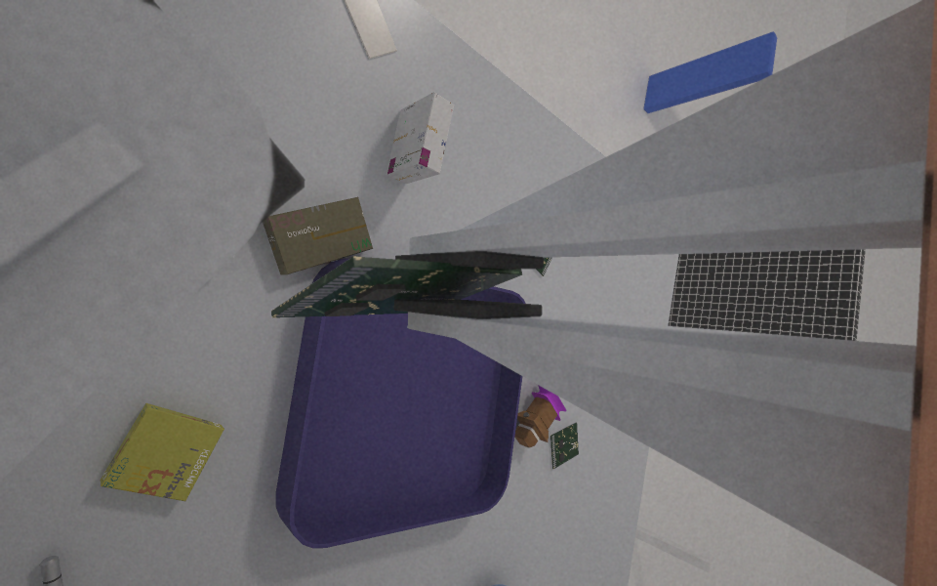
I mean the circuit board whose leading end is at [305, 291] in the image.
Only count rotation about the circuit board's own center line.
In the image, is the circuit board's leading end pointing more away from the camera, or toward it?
toward
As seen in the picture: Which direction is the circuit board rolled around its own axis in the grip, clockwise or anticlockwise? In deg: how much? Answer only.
anticlockwise, 17 deg
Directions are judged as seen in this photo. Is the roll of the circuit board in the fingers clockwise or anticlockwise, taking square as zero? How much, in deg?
anticlockwise, 17 deg
